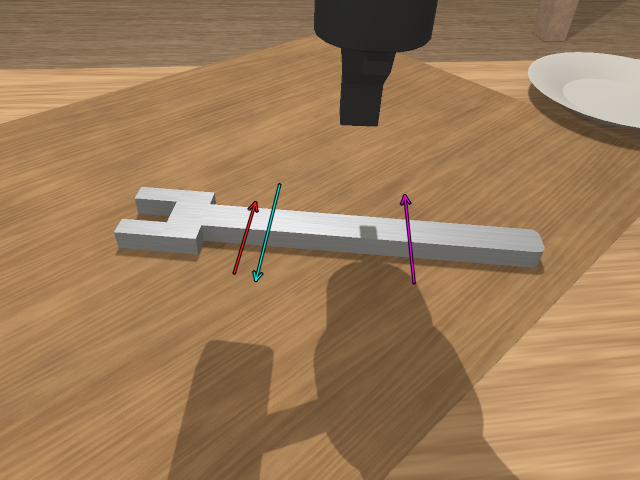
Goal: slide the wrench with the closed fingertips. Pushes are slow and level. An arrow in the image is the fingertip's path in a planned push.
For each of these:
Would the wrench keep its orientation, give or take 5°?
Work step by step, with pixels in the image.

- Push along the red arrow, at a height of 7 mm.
Center of mass: [312, 230]
Path: [234, 273] to [255, 202]
Looking along the push, its line passes 44 mm left of the center of mass.
Pushing on the left turns it clockwise.
Answer: No.
